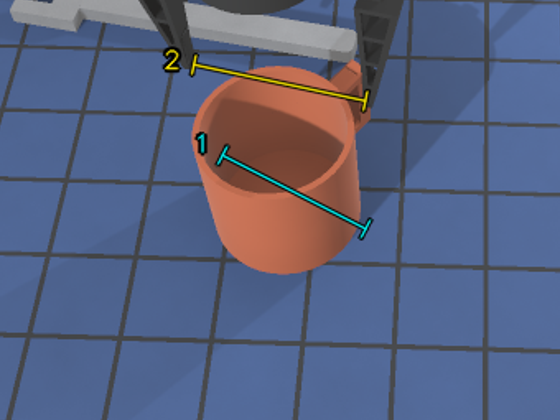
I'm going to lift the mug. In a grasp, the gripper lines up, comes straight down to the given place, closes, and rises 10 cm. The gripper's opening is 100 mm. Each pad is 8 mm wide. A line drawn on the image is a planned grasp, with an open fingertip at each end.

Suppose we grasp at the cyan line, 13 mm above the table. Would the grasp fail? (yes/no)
no
